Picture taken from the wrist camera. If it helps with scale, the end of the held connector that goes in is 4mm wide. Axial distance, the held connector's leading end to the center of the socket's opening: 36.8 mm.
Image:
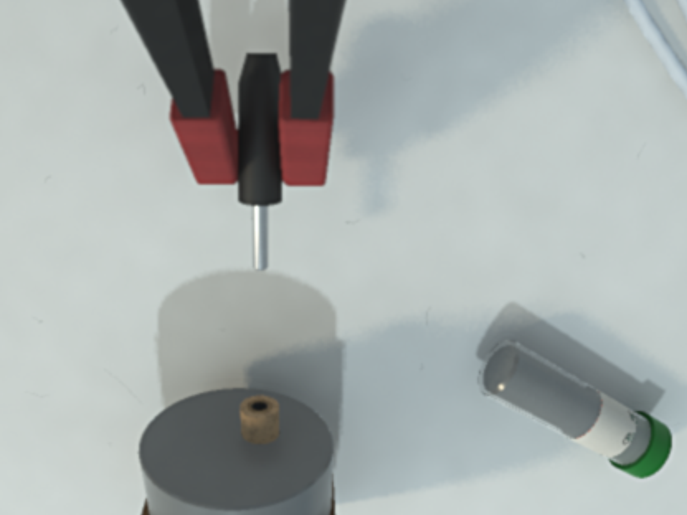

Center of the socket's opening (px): (259,406)
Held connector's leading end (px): (260,268)
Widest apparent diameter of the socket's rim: 17 px
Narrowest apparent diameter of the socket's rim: 10 px
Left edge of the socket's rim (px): (251,406)
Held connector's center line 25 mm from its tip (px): (260,172)
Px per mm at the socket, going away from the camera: 2.1
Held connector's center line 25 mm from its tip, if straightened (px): (259,172)
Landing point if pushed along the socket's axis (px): (262,390)
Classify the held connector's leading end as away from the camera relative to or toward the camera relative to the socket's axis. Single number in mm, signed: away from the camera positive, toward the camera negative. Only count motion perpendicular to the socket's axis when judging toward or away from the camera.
7.7
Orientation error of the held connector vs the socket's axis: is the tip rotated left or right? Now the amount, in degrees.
0 degrees
